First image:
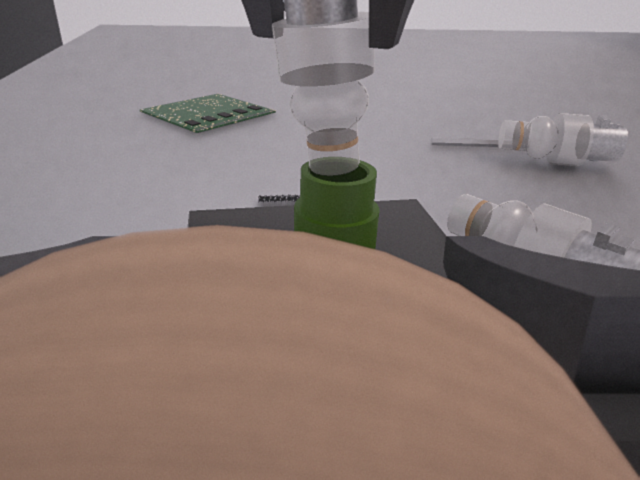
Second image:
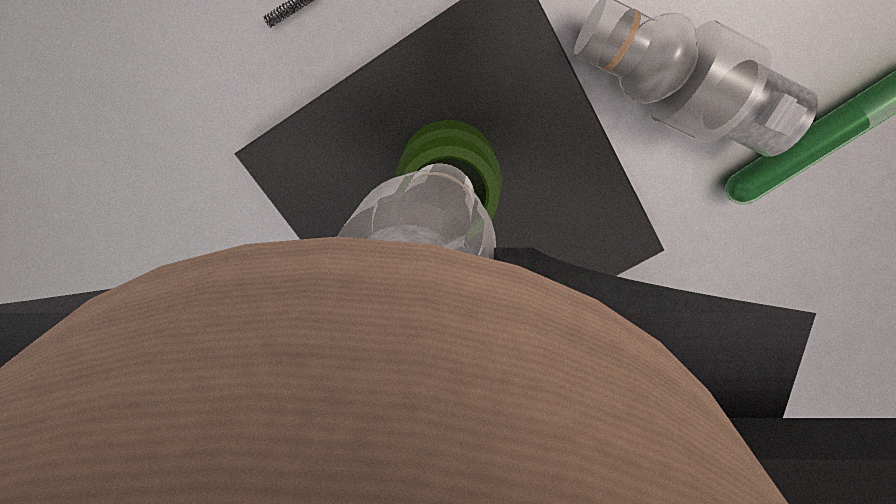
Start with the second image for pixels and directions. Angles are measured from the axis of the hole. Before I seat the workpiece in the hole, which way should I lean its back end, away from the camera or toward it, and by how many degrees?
Toward the camera, by 3 degrees.
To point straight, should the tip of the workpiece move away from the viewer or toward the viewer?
away
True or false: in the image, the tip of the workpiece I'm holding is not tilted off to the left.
True
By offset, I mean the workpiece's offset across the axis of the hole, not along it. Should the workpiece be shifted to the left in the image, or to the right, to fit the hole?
It should be shifted to the right.
